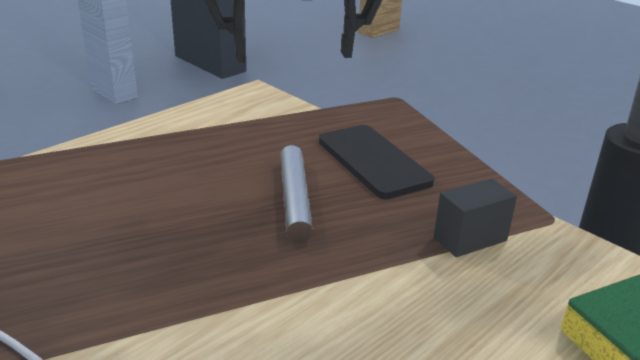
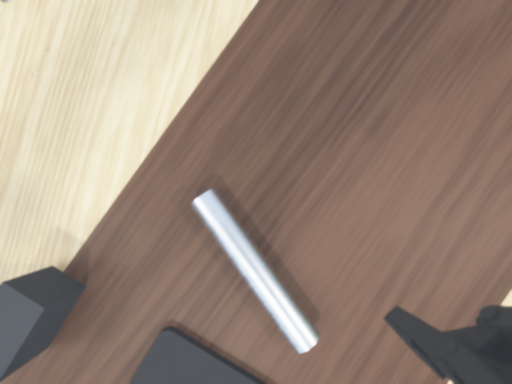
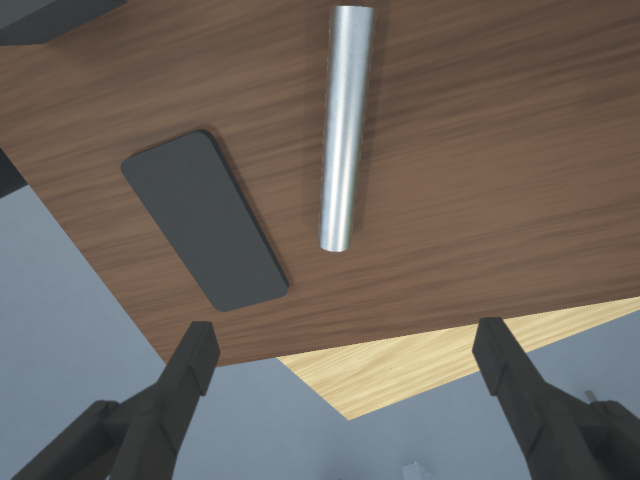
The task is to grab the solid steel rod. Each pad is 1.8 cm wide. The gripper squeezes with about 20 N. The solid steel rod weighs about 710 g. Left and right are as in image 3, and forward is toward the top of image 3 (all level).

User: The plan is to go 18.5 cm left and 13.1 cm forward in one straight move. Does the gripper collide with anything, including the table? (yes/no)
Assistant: no
